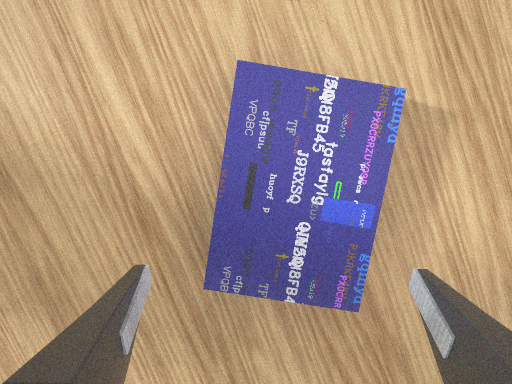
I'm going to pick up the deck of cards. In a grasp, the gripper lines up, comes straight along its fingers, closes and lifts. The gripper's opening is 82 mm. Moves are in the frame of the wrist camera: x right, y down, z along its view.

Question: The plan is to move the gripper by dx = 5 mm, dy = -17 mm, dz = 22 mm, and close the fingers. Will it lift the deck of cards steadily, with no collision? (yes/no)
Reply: yes
